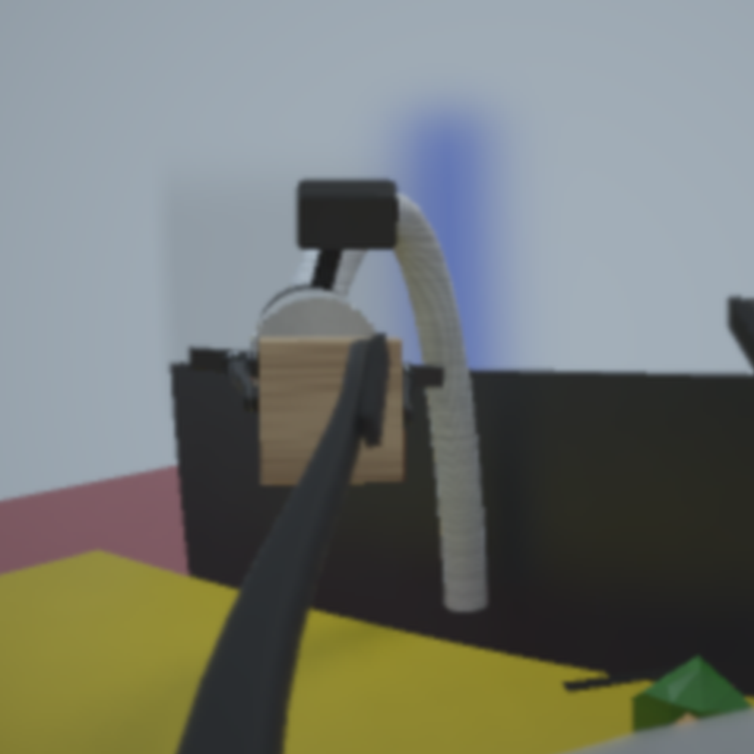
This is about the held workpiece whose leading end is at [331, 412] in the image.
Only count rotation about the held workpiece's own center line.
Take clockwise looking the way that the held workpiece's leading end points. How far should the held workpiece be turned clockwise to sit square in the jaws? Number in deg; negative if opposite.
-5
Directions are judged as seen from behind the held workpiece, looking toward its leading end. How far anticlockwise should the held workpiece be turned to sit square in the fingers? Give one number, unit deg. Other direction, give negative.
+5
